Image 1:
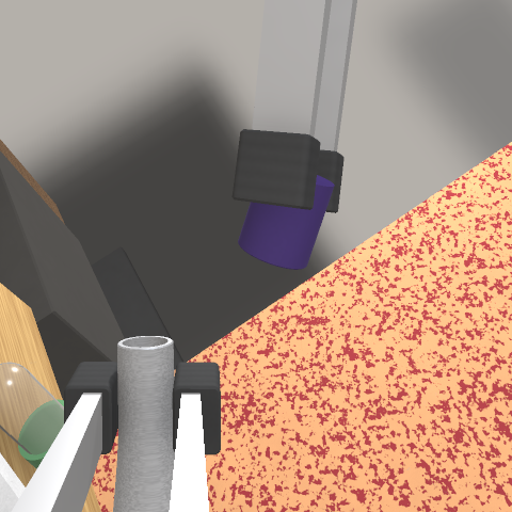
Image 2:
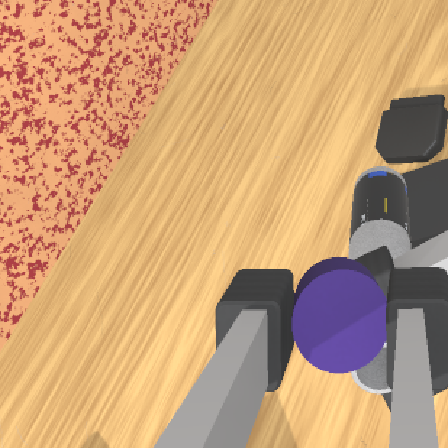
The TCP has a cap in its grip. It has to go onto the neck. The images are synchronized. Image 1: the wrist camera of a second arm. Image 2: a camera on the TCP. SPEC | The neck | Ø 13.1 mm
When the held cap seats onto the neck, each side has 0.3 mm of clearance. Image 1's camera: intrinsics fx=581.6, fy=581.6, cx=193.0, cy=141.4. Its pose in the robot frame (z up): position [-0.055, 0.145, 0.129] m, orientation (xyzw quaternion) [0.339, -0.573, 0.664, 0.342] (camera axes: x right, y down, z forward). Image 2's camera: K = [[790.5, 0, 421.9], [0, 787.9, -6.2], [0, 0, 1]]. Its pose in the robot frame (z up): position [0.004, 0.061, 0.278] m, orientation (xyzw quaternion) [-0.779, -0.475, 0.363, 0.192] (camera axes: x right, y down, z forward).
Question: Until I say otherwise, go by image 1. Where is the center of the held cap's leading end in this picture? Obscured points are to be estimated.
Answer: (272, 253)

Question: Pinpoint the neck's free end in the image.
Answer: (145, 341)

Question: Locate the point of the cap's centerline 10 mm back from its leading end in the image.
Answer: (285, 213)

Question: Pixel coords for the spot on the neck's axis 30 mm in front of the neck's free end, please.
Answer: (142, 212)

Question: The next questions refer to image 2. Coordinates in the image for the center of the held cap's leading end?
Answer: (336, 301)

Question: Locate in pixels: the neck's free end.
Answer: (379, 368)

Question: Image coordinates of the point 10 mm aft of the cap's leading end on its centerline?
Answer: (339, 310)

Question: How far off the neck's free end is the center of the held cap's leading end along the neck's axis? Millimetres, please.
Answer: 20 mm

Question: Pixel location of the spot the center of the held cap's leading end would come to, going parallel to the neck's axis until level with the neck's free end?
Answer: (342, 249)

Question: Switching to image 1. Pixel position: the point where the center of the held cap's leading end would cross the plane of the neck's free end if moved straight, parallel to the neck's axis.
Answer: (276, 342)

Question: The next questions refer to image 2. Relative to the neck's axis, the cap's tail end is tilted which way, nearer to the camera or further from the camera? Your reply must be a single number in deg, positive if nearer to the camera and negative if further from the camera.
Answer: 23

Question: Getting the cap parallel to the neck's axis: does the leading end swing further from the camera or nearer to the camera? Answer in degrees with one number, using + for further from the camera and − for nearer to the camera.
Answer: -23

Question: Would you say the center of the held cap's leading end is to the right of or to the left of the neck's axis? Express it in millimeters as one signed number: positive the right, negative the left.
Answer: -9

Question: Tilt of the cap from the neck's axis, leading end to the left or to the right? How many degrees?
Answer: 4° left

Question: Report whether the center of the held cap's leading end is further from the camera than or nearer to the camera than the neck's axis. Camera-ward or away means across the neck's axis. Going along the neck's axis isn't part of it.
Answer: nearer
